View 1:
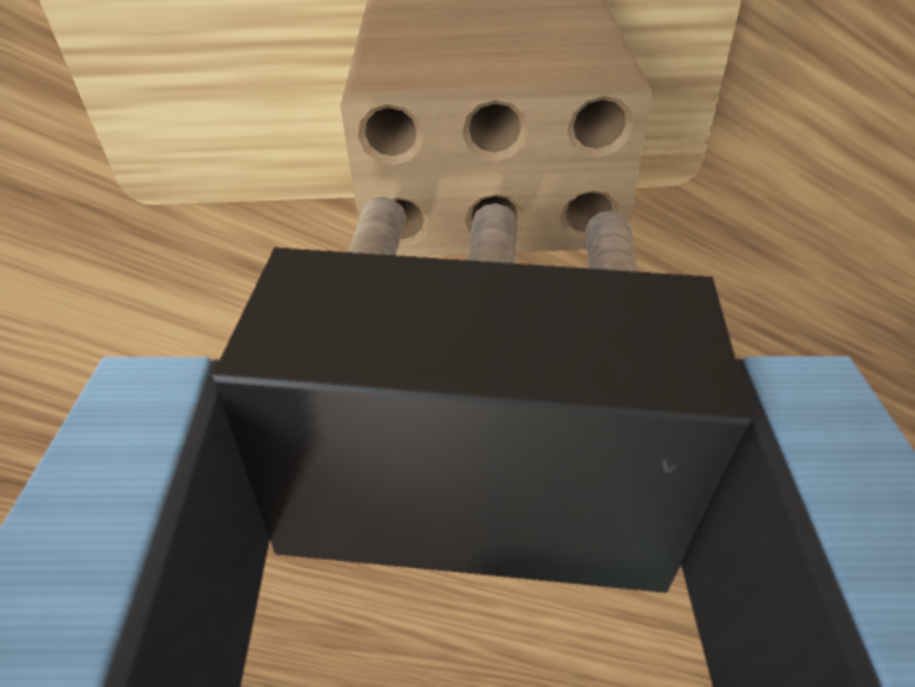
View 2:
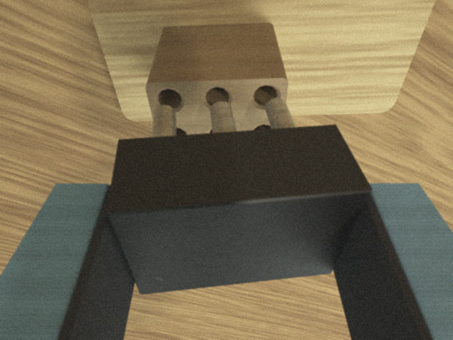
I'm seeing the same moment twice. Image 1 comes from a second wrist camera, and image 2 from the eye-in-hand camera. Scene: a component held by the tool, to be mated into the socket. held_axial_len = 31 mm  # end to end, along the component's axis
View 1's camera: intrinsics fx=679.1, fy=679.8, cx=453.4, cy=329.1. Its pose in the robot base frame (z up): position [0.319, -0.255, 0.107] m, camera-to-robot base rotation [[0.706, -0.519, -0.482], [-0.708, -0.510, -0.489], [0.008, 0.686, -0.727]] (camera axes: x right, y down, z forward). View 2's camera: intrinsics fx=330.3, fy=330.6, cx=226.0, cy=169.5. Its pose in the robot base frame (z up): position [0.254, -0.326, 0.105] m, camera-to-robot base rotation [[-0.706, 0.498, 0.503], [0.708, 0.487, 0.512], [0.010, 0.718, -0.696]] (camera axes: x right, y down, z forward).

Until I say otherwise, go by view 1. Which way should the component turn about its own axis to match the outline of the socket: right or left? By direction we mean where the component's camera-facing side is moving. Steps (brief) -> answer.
Across its leading end, its midline runs from (373, 258) to (614, 275)
Matched to the socket, that would run from (373, 262) to (615, 270)
So it's rolled about 3° right
Answer: Left
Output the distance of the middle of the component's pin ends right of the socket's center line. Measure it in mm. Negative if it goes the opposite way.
-1.2
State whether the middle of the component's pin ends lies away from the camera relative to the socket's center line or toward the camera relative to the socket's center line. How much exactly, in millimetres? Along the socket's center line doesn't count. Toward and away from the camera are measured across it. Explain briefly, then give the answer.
View 1: leading end at (492, 266), socket at (495, 177)
View 2: leading end at (221, 132), socket at (218, 118)
Let g be the gap along the axis, d the offset away from view 1's camera, and s the offset to the right in view 1
s ≈ -1.2 mm
In view 1 it looks 9.7 mm out along the axis: 0.51 g + 0.86 d + 0.01 s = 9.7
In view 2 it looks 3.1 mm out along the axis: 0.6 g - 0.79 d + 0.11 s = 3.1
Solving: g = 11.4 mm, d = 4.5 mm
Answer: Away, 4.5 mm
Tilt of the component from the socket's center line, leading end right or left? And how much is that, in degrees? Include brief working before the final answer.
Leading end at (492, 266)
30 mm back along its center line: (470, 495)
If it were straight, that would be at (510, 496)
The difference has a component of 39.7 px left
At about 12.33 px/mm, that's 39.7 / 12.33 = 3.2 mm
Its tail end leans asin(3.2 / 30) = 6° that way, so its leading end points right
Answer: Right, 6 degrees
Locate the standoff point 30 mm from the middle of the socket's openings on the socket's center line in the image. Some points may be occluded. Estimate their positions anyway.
(512, 355)
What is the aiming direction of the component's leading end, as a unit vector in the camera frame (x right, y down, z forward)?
[0.10, -0.68, 0.72]
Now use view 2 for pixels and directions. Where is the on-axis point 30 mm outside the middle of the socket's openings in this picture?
(217, 210)
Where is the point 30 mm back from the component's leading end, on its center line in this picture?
(240, 247)
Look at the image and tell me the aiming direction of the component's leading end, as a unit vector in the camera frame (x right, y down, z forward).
[-0.12, -0.71, 0.69]
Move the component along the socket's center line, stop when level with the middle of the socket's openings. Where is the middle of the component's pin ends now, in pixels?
(221, 103)
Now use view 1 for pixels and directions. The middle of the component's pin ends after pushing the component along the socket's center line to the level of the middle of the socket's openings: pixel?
(488, 210)
